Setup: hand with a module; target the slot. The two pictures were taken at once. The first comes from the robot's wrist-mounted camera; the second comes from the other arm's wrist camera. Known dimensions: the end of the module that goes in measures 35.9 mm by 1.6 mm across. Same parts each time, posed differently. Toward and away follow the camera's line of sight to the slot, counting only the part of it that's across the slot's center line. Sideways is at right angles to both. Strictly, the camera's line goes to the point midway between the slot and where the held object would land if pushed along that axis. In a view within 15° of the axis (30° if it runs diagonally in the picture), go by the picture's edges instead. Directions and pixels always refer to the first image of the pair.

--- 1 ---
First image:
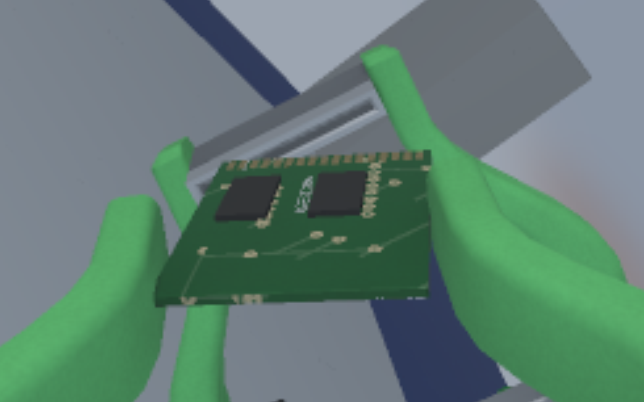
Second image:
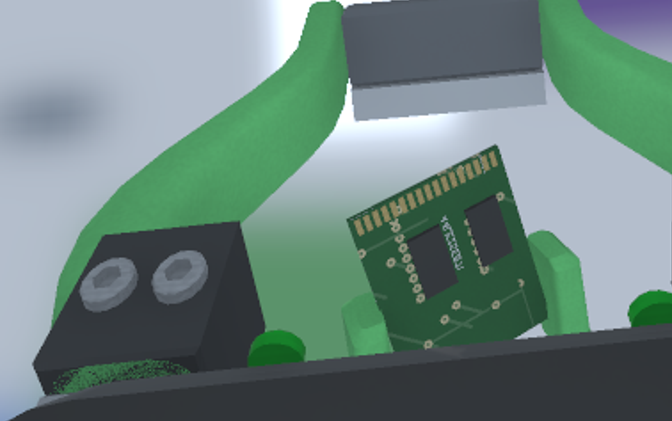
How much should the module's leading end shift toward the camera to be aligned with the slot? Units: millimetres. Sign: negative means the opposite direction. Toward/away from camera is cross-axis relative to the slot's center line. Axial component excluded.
-2.4

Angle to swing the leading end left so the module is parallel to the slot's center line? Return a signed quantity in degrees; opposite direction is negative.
+10

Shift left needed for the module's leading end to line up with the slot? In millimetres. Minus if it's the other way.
+6.8

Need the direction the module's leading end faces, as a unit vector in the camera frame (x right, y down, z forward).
[0.12, -0.25, 0.96]

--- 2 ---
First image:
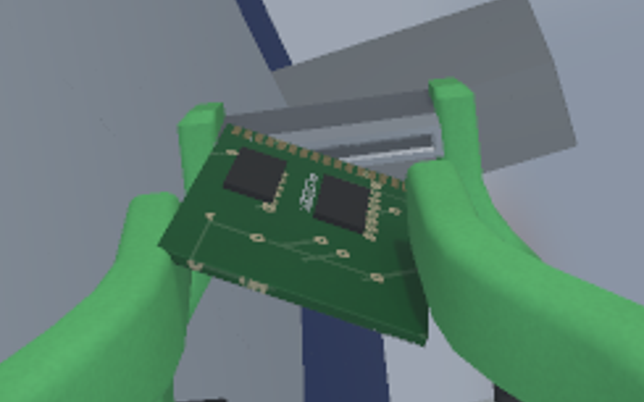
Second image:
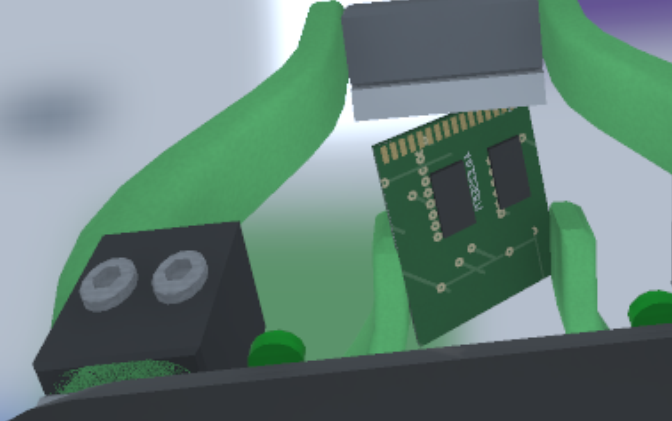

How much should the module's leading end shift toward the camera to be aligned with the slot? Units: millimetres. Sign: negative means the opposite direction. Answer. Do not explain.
+0.1

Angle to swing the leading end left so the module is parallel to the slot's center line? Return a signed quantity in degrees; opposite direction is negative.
+5

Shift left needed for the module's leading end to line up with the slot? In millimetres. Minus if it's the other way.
-0.1

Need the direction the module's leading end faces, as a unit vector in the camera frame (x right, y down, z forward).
[0.11, -0.25, 0.96]

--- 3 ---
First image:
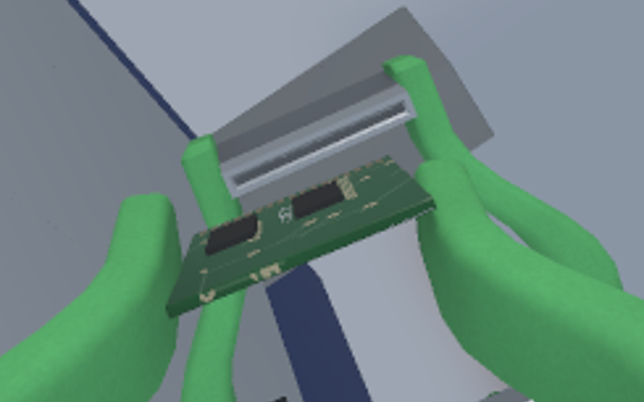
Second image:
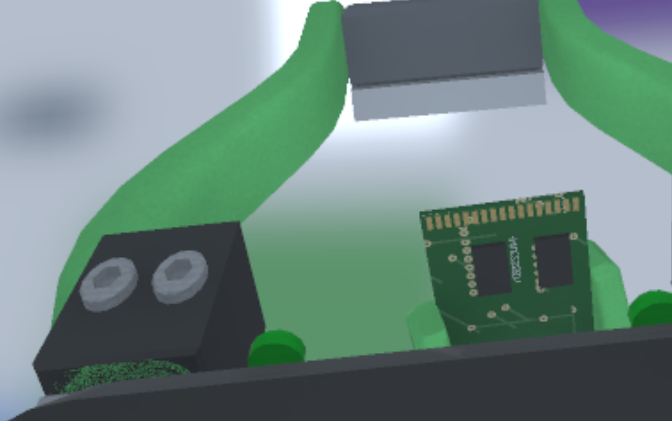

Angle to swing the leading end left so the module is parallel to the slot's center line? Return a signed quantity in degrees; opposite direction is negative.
+1

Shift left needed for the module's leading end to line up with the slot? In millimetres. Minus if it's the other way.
-8.8

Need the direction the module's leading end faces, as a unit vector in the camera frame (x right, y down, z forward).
[-0.04, 0.01, 1.00]

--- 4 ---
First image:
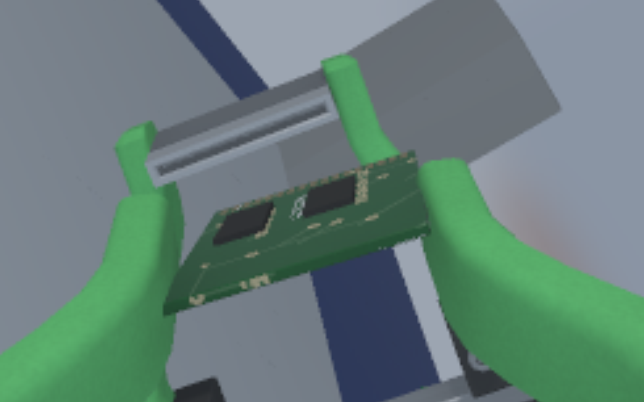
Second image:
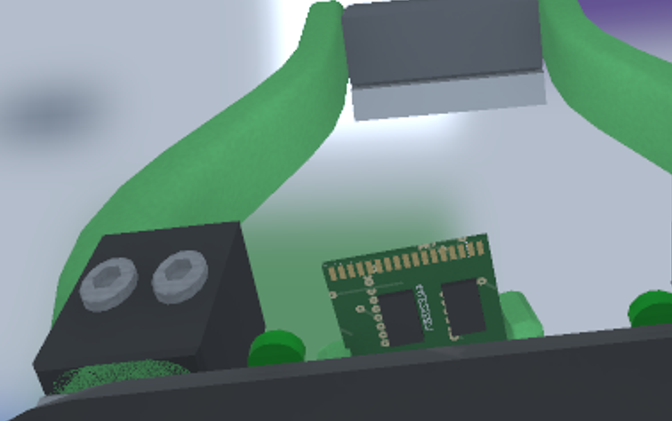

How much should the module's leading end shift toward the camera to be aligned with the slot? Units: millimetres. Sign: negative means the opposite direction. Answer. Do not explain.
-0.6

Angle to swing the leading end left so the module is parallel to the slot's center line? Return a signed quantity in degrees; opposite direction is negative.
+6

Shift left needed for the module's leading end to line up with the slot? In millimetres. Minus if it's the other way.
+13.3

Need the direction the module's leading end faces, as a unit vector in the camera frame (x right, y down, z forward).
[0.07, -0.07, 0.99]

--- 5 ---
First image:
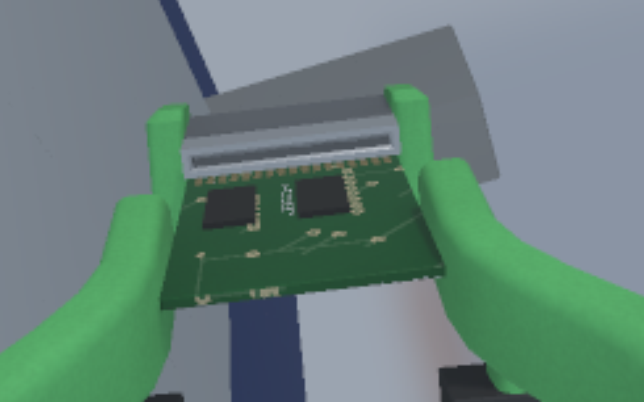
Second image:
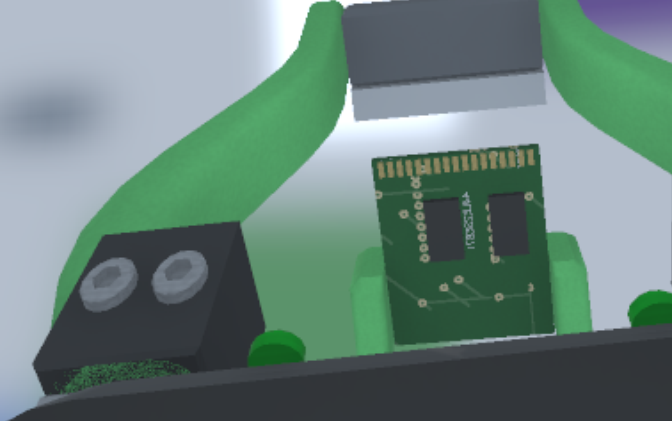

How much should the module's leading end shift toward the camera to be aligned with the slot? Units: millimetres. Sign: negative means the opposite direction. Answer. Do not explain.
0.0

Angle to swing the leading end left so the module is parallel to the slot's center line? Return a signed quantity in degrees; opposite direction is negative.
0

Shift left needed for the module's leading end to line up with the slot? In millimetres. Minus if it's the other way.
0.0

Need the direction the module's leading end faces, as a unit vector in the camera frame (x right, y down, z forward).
[-0.05, -0.18, 0.98]
